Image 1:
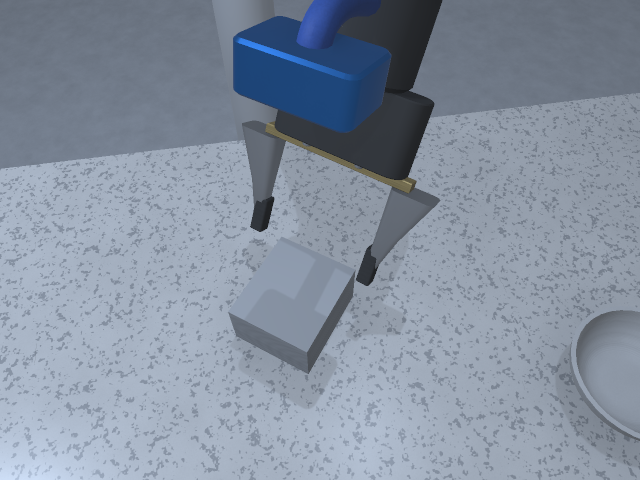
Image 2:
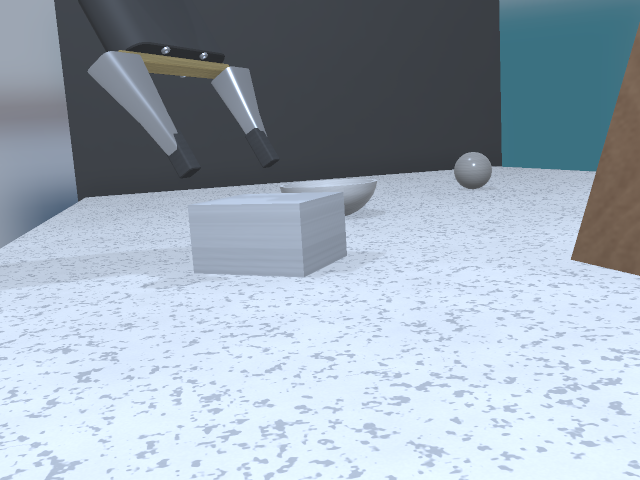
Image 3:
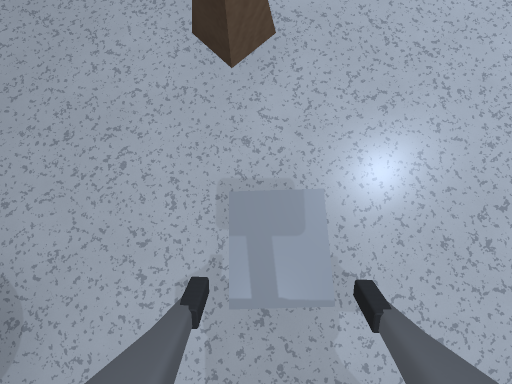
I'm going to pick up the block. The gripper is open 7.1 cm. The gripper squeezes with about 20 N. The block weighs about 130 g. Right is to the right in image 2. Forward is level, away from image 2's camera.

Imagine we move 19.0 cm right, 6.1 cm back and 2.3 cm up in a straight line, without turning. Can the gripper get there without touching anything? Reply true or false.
true
